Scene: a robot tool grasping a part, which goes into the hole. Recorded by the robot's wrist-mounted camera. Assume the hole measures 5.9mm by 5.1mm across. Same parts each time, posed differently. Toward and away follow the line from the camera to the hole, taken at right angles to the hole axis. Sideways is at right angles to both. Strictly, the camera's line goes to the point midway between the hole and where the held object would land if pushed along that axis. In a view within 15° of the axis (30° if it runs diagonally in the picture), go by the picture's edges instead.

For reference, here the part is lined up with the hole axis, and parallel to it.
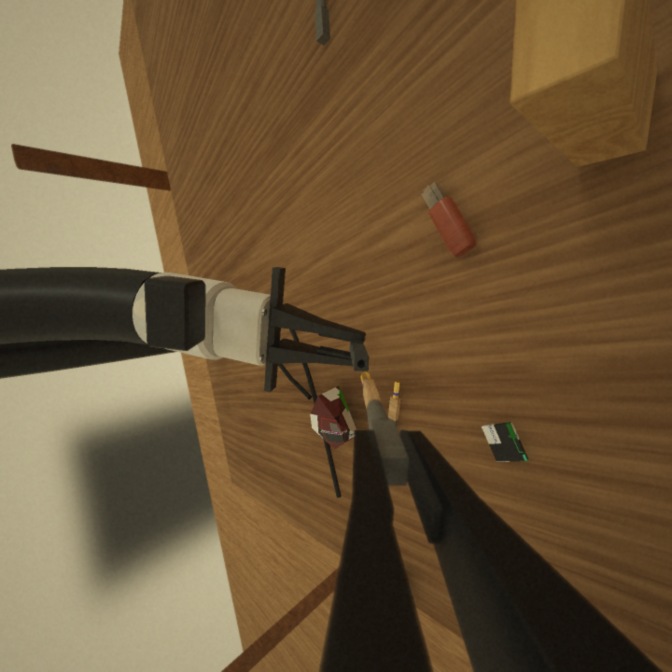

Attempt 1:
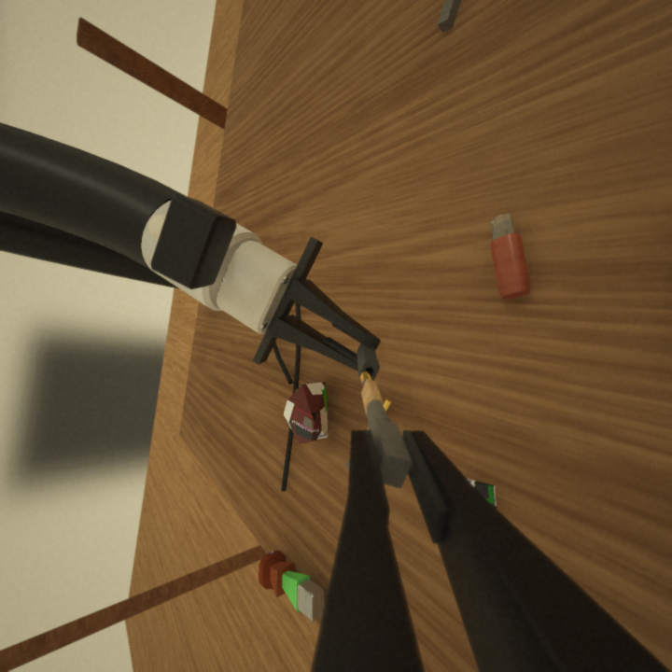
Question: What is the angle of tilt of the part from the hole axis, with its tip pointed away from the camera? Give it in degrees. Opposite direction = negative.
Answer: 0
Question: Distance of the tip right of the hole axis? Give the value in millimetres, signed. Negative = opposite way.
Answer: -2.7
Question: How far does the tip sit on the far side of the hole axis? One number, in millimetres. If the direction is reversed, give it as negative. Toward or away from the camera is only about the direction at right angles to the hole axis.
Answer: +1.2
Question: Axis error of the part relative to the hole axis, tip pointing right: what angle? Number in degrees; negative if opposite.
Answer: -3
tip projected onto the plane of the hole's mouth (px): (364, 374)
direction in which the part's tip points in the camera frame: [-0.01, -0.24, 0.97]

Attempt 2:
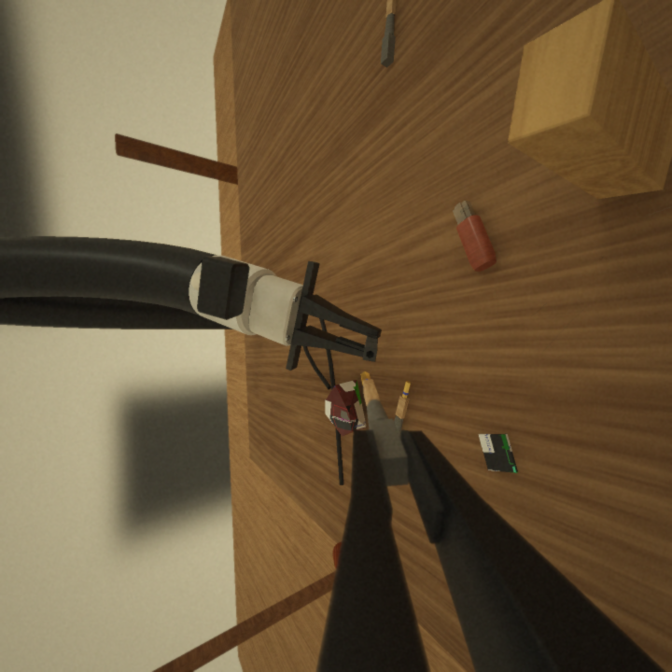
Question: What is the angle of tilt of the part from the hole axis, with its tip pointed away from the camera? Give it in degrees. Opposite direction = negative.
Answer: 0
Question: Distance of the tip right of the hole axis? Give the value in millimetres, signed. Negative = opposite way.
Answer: -1.4
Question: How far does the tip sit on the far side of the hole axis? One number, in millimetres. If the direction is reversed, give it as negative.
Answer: -0.1
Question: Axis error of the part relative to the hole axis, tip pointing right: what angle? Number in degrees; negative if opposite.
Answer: -9
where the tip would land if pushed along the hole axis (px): (368, 354)
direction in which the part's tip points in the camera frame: [-0.01, -0.24, 0.97]

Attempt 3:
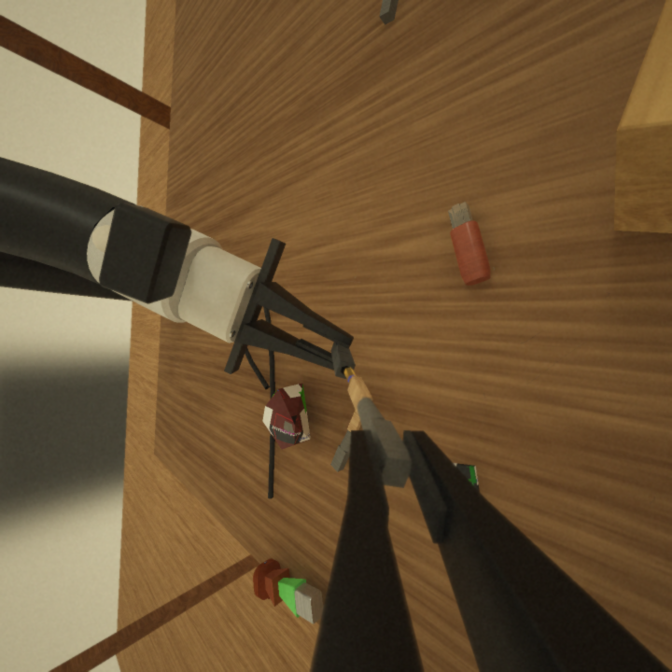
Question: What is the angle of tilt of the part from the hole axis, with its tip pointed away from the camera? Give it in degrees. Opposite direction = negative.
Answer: -2
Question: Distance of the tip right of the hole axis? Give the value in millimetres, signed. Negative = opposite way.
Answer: +1.6
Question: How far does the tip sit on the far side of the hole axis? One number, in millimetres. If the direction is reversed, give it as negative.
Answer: +0.5
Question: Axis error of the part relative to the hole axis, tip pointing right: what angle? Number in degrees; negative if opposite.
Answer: -4
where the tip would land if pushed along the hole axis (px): (348, 370)
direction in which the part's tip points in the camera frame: [-0.14, -0.28, 0.95]

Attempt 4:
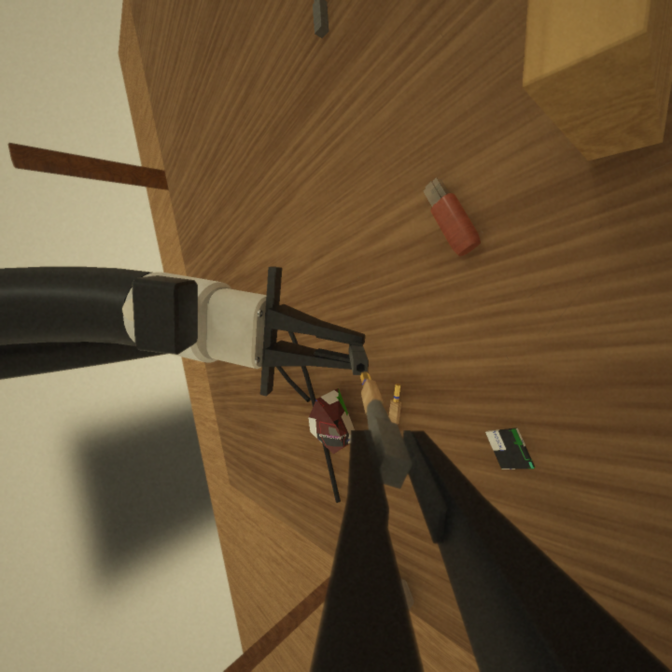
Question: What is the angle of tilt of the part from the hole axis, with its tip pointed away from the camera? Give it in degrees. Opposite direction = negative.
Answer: 0
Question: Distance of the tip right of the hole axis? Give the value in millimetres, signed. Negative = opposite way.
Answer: +1.0
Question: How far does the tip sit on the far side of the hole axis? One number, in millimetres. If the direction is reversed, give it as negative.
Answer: +0.8
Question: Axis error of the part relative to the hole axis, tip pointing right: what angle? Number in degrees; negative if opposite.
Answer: 0
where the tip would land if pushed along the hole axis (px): (362, 368)
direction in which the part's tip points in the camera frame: [-0.01, -0.24, 0.97]

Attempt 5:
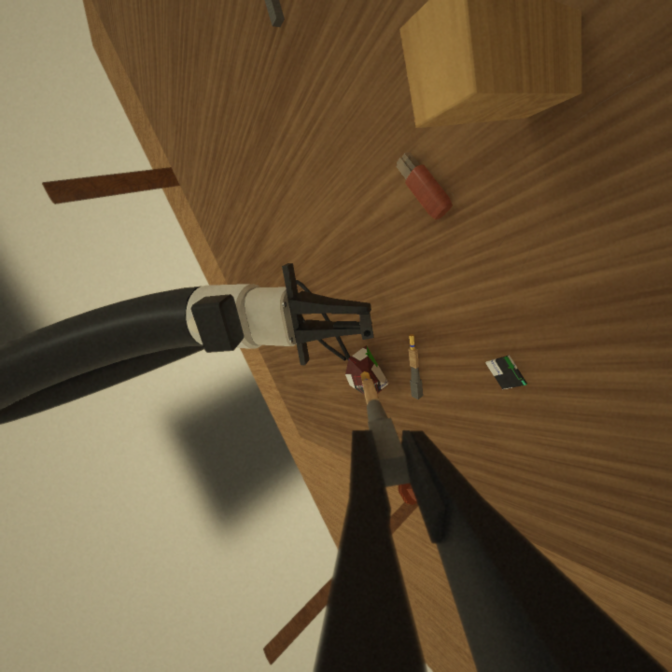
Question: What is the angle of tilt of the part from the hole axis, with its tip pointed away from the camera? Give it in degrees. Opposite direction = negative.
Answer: +9
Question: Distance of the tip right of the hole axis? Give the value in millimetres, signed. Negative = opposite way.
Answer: -3.8
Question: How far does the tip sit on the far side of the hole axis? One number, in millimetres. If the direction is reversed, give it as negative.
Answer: -2.2
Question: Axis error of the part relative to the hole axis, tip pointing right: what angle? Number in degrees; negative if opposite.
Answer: -5
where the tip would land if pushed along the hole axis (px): (361, 331)
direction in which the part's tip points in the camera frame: [-0.01, -0.24, 0.97]

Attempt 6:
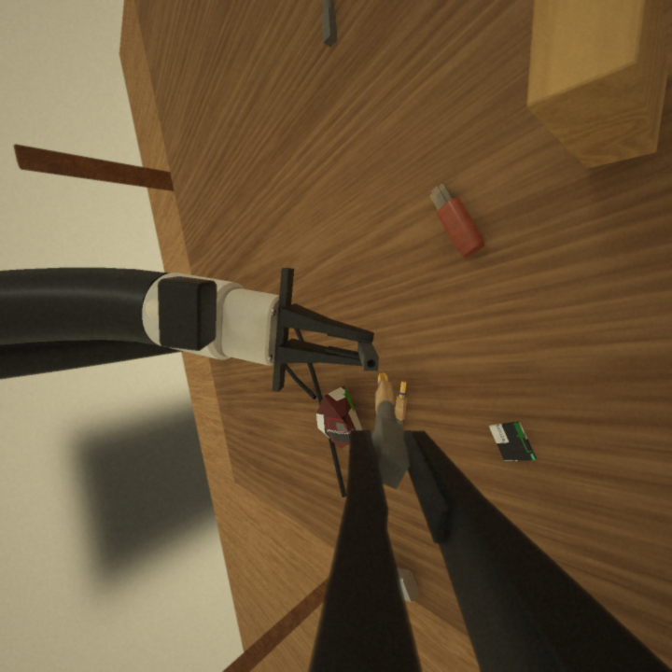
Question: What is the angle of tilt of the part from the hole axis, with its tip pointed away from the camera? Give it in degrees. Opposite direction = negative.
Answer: +4
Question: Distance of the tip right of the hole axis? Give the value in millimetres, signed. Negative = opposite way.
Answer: +3.1
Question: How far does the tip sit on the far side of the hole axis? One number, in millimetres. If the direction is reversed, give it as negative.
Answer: +1.4
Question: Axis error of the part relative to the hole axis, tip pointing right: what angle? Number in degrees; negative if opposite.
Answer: +7
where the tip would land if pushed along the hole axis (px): (376, 363)
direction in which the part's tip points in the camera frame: [0.12, -0.23, 0.96]
